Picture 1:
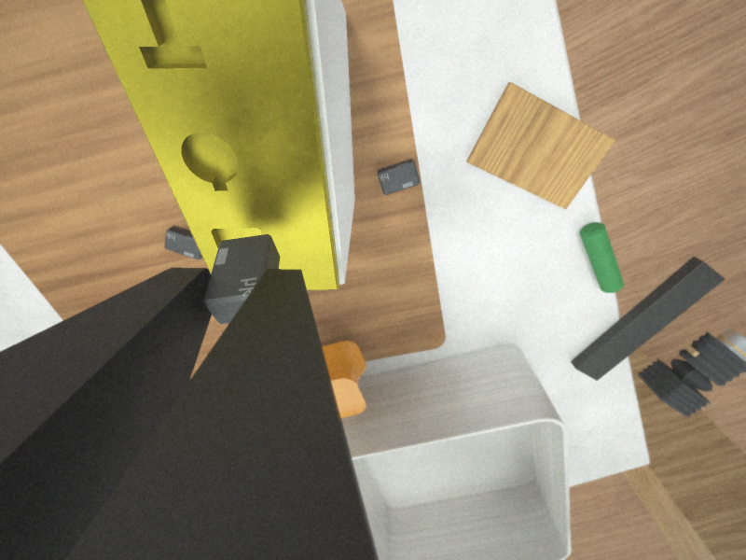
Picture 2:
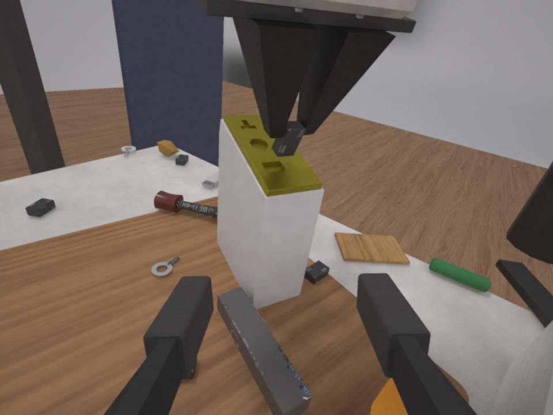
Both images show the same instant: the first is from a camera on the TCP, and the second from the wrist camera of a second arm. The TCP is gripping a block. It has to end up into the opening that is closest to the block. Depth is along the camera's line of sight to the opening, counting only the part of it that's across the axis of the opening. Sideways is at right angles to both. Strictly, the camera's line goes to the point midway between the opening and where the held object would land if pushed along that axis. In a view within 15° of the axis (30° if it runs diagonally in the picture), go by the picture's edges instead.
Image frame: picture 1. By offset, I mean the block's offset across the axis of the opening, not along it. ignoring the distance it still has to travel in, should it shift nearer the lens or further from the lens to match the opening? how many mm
further from the lens, 6.7 mm
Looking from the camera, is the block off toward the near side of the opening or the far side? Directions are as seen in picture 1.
Near side
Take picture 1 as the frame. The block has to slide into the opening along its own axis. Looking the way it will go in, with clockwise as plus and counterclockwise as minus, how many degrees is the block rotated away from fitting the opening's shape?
-5°
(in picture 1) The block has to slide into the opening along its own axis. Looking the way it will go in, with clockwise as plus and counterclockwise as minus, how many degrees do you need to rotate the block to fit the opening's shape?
+5°
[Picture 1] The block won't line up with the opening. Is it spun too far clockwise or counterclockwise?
It's spun 5° too far counterclockwise.
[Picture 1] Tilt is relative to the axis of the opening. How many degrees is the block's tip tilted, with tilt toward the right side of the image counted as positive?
-6°
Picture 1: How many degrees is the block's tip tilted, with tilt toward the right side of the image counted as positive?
-6°
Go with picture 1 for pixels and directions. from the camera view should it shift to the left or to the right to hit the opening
to the left
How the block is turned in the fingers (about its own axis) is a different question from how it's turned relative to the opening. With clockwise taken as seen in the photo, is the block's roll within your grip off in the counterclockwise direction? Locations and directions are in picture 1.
Yes
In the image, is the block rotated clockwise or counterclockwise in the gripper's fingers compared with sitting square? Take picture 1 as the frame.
counterclockwise
